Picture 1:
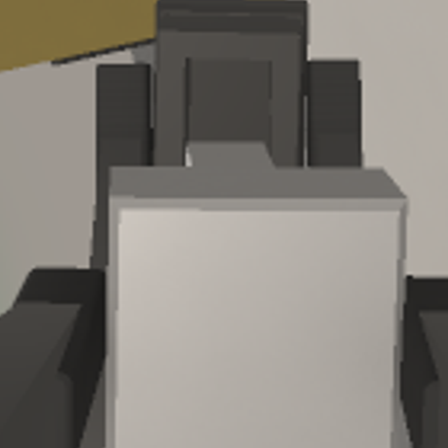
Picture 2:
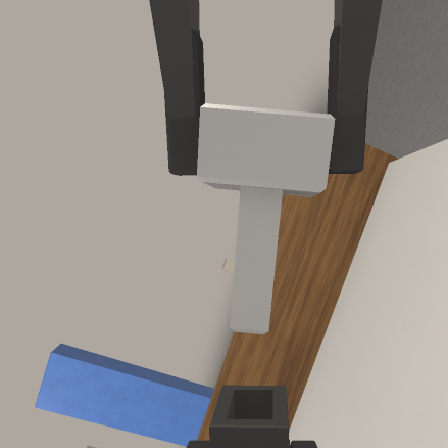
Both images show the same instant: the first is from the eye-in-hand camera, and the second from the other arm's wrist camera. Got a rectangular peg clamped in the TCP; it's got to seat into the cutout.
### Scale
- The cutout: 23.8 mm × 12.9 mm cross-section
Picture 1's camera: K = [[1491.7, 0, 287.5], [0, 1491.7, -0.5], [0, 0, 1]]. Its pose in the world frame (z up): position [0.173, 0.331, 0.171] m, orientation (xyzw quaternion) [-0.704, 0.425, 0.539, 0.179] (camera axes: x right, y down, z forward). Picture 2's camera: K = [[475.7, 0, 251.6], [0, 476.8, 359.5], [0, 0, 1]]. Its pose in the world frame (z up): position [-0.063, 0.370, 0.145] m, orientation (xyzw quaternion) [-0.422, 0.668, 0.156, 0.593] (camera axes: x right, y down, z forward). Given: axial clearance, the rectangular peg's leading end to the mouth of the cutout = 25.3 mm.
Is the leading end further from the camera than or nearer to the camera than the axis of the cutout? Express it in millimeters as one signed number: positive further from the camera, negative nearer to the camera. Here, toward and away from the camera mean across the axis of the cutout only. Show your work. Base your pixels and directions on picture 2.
Leading end at (250, 325), cutout at (251, 403)
Gap along the axis ≈ 25.3 mm
Pushed straight in, it lands at (251, 410)
Its miss has a component of 7.3 px nearer to the camera
Scale that way ≈ 1.29 px/mm
Offset = 7.3 / 1.29 = 5.7 mm
Final answer: -5.7
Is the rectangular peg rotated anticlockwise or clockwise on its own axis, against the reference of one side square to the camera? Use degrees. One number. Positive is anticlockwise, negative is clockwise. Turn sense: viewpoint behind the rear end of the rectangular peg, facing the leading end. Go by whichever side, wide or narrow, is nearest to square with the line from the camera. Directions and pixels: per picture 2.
-2
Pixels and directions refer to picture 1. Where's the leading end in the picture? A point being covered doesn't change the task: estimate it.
(222, 218)
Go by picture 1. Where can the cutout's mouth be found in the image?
(226, 138)
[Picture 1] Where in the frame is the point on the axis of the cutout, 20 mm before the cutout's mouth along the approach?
(223, 167)
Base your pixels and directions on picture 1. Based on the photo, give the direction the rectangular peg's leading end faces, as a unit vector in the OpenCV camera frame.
[-0.11, -0.10, 0.99]
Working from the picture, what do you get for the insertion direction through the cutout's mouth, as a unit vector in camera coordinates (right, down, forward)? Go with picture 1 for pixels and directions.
[-0.02, -0.10, 0.99]
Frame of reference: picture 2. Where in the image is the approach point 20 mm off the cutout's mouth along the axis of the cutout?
(251, 339)
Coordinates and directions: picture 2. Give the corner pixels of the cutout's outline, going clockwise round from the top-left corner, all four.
(233, 389), (273, 389), (272, 419), (226, 419)
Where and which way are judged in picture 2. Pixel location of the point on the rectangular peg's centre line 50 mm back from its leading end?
(268, 126)
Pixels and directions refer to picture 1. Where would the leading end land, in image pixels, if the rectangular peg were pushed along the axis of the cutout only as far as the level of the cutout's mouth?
(226, 176)
